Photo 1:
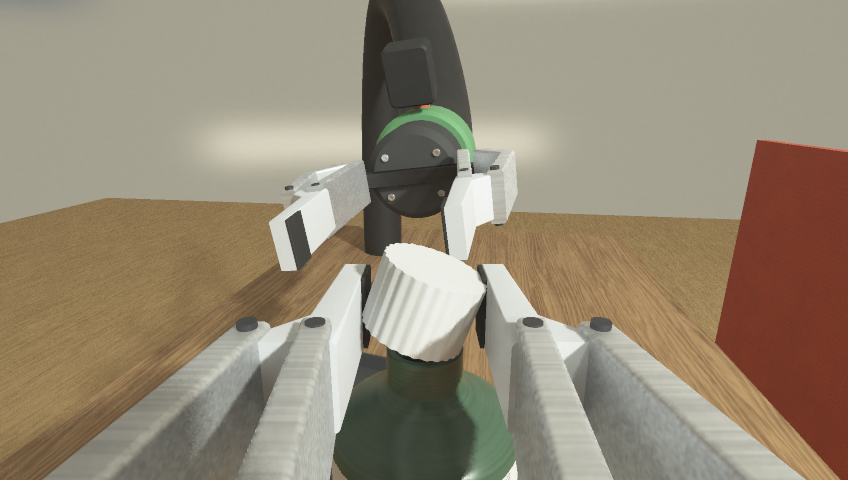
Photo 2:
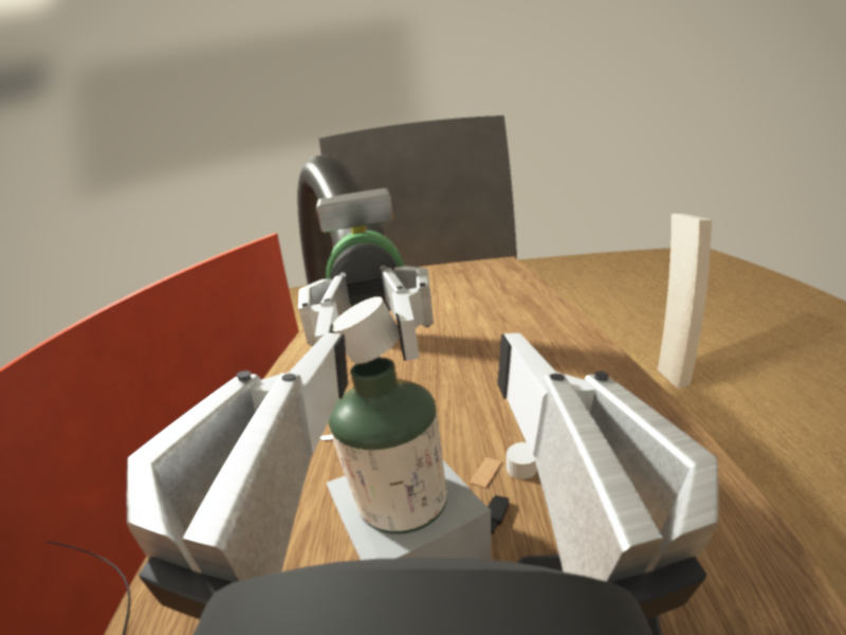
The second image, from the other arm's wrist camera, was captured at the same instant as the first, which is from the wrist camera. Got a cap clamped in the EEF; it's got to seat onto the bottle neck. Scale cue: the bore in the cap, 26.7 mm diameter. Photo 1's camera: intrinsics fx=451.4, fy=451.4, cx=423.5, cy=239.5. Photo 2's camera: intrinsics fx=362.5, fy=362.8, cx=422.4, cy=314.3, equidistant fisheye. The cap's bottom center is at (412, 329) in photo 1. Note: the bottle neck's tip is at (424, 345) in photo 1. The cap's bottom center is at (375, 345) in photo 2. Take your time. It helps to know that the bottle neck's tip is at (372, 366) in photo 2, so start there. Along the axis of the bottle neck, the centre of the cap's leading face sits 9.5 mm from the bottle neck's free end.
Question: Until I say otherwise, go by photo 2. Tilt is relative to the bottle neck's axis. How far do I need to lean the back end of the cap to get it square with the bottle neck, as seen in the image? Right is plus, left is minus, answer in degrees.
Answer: 20°

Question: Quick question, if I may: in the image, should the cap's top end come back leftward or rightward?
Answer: It should come back 20° rightward.

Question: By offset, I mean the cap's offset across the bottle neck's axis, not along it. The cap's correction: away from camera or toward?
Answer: Toward the camera.

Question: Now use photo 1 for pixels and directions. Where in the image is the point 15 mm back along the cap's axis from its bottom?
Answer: (428, 287)

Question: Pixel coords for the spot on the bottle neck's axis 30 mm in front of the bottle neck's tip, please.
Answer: (424, 260)

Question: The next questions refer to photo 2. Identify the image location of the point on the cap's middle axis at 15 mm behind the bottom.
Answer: (362, 324)

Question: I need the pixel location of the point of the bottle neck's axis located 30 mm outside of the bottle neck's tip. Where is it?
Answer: (362, 317)

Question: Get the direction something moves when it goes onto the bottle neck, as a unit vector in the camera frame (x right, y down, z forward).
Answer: [0.12, 0.93, 0.34]

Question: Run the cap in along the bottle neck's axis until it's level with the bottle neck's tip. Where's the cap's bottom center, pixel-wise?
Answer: (378, 360)

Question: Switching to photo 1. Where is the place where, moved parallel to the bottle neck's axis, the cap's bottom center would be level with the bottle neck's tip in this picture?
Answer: (412, 356)

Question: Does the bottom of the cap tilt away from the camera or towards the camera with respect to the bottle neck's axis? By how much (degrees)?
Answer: 1° away
